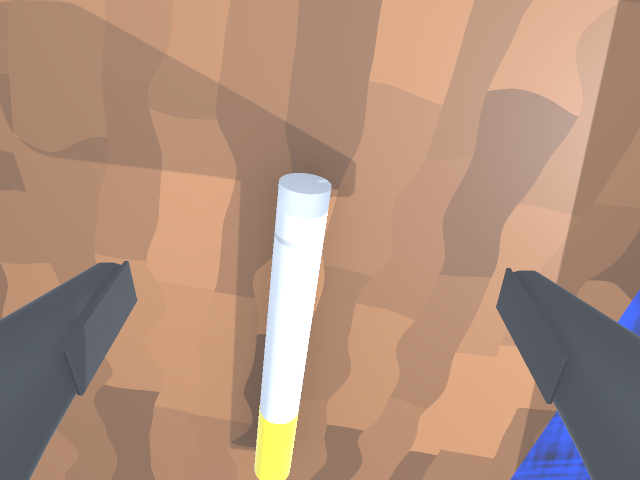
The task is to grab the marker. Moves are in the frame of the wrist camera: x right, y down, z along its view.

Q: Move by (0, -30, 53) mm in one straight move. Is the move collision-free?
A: No.
